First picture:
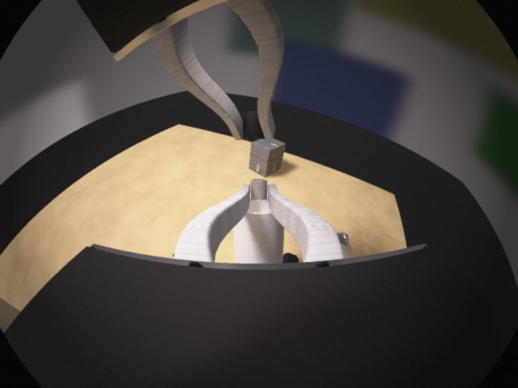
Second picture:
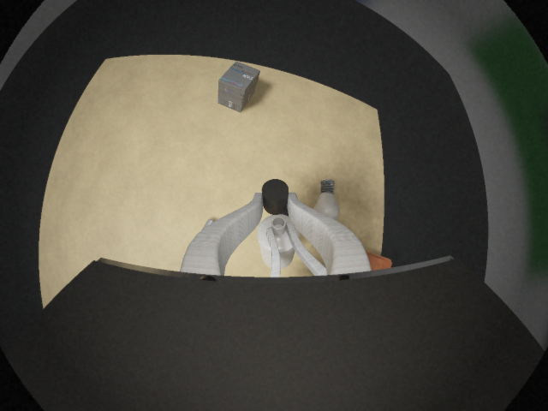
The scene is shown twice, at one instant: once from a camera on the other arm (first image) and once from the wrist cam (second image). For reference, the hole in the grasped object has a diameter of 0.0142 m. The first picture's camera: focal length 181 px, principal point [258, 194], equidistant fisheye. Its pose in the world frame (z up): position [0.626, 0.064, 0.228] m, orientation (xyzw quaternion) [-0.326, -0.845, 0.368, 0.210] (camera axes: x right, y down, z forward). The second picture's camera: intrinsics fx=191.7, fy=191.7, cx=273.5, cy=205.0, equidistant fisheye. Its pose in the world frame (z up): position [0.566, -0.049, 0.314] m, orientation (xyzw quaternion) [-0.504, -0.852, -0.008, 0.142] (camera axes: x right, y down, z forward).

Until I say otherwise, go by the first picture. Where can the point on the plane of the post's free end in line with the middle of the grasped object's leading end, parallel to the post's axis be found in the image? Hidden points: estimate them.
[255, 179]

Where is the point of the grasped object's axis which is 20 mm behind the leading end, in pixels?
[254, 113]

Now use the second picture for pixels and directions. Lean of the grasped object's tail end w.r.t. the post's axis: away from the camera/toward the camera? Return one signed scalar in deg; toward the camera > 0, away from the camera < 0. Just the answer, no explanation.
2.0

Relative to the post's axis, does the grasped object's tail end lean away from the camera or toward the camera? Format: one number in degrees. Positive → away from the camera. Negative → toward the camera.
-2.0

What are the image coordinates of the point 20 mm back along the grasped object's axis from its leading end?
[275, 189]

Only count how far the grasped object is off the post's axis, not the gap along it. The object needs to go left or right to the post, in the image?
Right

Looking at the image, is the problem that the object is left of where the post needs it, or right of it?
It's left of it.

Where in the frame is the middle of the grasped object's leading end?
[275, 204]

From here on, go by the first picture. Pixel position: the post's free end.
[259, 179]

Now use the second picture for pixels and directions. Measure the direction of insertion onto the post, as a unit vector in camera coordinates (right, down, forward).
[0.01, 0.54, 0.84]

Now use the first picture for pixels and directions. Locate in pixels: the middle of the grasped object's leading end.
[254, 138]

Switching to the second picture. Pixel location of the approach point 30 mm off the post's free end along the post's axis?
[279, 204]

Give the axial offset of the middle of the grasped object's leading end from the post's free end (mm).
32 mm

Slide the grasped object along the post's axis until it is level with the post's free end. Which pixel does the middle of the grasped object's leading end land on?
[275, 224]

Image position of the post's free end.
[278, 222]

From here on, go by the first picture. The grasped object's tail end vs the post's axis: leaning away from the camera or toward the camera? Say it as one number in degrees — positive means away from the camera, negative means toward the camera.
-1.9

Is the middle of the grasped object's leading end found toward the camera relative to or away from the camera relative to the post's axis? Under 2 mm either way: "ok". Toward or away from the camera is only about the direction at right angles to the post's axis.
ok
